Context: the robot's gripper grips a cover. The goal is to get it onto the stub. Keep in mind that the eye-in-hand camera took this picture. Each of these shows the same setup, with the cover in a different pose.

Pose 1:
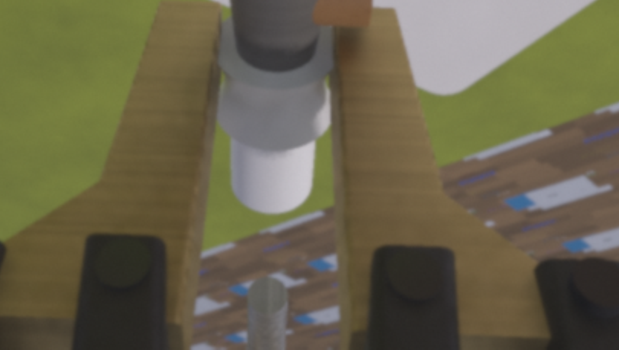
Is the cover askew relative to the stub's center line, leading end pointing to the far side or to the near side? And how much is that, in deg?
0 degrees
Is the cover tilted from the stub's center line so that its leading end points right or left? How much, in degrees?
0 degrees
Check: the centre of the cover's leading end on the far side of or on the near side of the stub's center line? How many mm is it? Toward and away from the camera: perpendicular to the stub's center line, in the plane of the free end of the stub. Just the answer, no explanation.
0.0 mm

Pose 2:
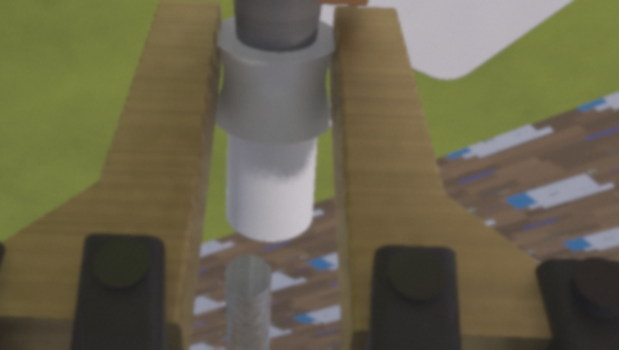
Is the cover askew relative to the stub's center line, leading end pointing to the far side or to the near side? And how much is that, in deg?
18 degrees to the near side
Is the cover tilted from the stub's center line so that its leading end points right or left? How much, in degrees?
1 degree left
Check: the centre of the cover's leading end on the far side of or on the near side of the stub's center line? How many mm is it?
0.8 mm to the far side

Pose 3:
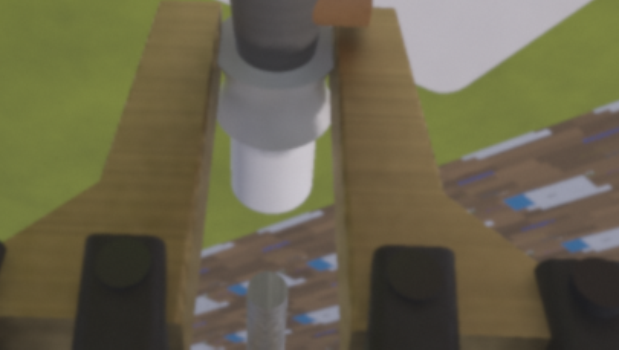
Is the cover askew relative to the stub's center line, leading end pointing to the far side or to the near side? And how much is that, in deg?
0 degrees
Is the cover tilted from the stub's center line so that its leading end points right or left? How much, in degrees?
0 degrees
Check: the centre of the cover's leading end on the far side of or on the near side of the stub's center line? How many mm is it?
0.0 mm

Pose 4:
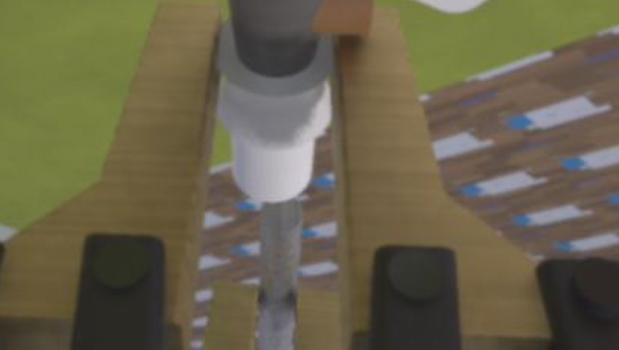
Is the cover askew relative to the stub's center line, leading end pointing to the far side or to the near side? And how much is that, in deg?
0 degrees
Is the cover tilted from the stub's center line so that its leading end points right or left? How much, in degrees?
0 degrees
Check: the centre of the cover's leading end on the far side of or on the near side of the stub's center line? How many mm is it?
0.1 mm to the near side

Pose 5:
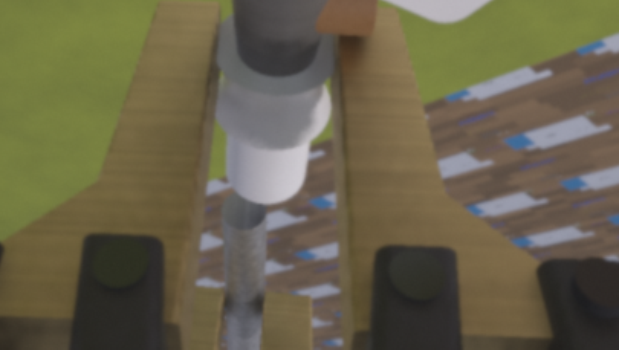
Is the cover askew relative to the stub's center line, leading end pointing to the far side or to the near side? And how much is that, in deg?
1 degree to the far side
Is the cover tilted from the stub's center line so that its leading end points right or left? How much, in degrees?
2 degrees left
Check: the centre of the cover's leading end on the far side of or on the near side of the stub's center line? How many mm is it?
2.4 mm to the far side

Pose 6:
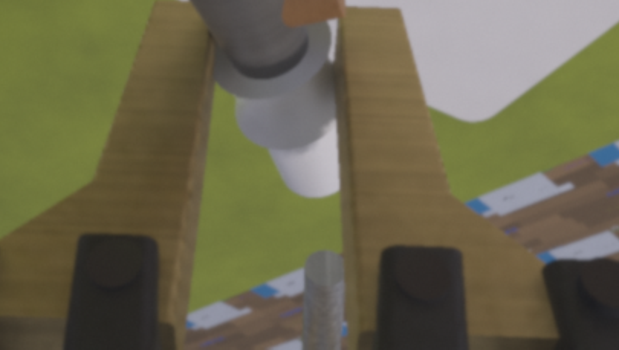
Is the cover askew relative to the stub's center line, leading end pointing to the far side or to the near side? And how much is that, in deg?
12 degrees to the far side
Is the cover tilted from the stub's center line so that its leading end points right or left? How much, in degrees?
15 degrees right
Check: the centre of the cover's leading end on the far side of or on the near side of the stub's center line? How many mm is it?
1.2 mm to the far side

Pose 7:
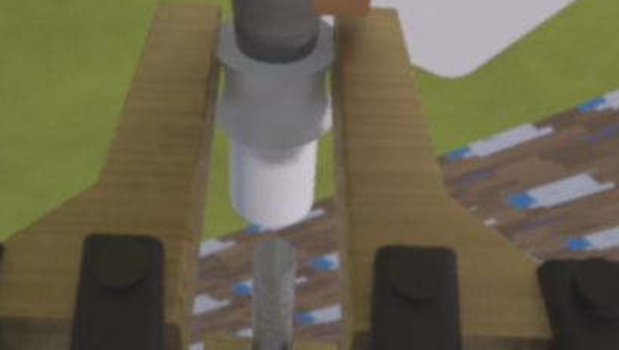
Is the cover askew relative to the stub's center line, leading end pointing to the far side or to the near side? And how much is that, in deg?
7 degrees to the near side
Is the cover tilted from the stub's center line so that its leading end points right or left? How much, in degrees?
0 degrees
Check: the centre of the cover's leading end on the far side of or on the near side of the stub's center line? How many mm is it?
1.1 mm to the near side

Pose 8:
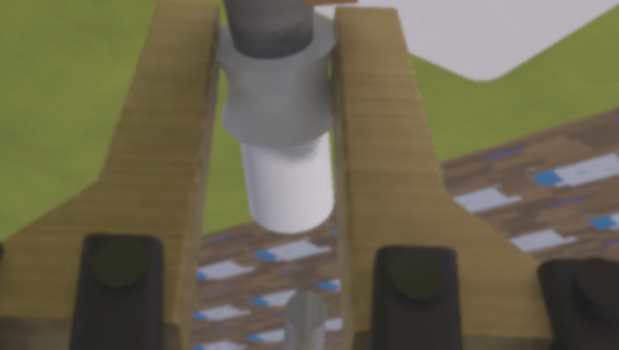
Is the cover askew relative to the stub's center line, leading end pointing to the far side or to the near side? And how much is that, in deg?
14 degrees to the near side
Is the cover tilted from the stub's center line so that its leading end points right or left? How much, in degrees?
8 degrees right
